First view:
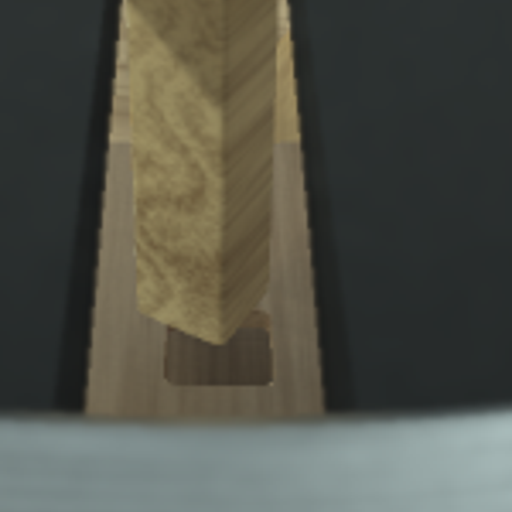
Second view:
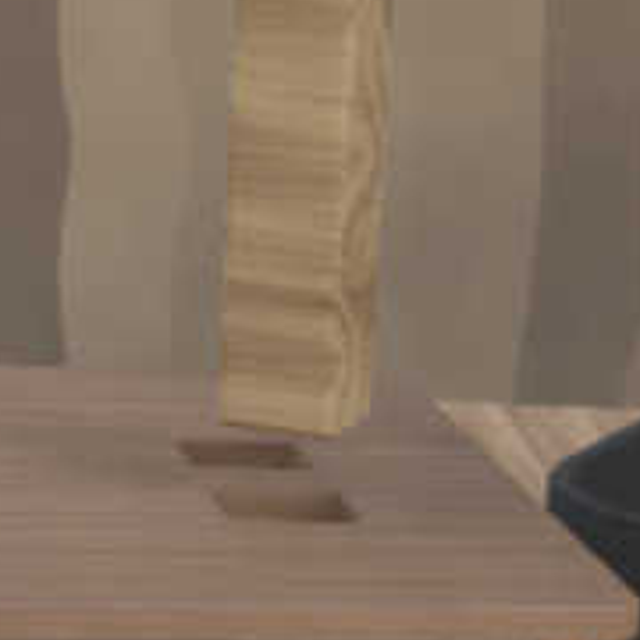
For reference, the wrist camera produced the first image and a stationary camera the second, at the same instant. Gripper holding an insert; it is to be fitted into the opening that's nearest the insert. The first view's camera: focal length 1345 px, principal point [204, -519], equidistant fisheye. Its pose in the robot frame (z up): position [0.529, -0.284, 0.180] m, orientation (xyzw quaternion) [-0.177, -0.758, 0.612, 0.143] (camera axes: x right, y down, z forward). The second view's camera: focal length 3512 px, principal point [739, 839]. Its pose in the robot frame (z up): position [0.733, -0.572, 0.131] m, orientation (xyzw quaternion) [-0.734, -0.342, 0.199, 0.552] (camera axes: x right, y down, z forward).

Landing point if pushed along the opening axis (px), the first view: [203, 347]
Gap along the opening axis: 8 mm

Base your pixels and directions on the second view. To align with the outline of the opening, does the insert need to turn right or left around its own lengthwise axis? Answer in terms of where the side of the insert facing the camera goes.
Right

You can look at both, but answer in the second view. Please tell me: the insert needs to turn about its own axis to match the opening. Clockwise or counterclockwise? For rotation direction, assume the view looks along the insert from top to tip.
Counterclockwise
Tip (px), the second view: [294, 423]
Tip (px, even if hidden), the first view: [203, 302]

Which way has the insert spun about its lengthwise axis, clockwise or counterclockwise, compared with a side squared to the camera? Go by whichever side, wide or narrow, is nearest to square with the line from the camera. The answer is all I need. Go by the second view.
Clockwise

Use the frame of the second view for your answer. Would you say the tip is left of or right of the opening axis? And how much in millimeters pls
Right, 1 mm

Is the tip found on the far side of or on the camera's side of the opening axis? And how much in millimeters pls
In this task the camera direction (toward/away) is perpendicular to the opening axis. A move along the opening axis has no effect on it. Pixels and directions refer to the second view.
Camera's side, 2 mm

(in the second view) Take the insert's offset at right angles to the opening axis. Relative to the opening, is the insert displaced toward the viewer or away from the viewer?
Toward the viewer
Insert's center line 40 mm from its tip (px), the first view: [203, 23]
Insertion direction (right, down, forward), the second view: [-0.09, 0.95, 0.31]
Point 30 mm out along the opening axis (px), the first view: [221, 161]
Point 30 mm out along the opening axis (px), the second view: [300, 177]
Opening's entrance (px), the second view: [285, 505]
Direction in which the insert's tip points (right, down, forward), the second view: [-0.09, 0.95, 0.31]
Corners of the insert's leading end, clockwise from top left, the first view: [189, 263], [262, 292], [219, 344], [144, 312]
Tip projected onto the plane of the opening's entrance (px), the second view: [290, 510]
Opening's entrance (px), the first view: [219, 346]
